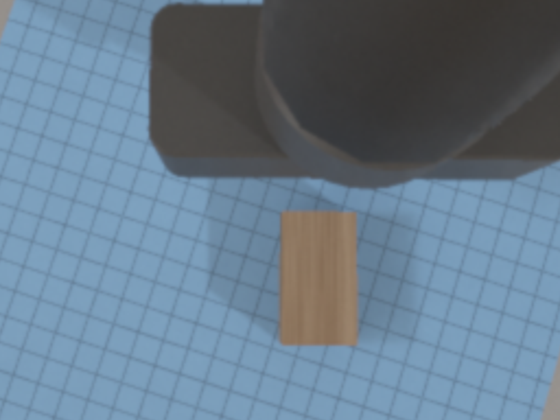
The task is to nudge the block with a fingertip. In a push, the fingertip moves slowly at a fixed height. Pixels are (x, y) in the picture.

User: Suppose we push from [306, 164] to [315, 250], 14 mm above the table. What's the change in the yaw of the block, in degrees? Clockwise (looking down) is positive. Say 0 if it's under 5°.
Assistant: 0
